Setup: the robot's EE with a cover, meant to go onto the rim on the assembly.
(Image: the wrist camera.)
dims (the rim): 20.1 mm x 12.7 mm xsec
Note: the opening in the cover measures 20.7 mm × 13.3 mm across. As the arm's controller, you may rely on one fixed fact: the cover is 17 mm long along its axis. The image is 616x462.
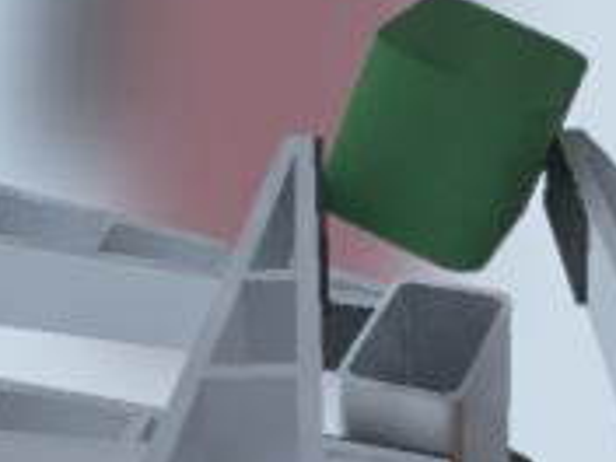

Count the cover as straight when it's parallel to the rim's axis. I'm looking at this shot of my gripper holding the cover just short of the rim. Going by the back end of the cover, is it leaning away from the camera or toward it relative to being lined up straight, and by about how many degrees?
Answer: Away from the camera, 5°
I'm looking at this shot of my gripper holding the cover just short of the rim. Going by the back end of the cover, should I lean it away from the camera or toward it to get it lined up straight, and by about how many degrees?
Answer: Toward the camera, 5°
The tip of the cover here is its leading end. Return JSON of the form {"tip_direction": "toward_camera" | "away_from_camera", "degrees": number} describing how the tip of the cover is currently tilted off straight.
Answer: {"tip_direction": "toward_camera", "degrees": 5}
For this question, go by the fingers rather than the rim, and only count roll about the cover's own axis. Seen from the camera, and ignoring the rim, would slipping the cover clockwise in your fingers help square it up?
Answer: No
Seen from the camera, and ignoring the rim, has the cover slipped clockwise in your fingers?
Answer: Yes
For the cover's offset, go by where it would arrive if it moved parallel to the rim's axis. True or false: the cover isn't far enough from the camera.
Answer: False
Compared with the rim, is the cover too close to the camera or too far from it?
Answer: Too far
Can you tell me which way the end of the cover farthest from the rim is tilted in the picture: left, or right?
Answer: Right
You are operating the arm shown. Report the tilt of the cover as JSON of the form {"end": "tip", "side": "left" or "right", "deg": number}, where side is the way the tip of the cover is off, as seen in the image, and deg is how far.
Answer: {"end": "tip", "side": "left", "deg": 21}
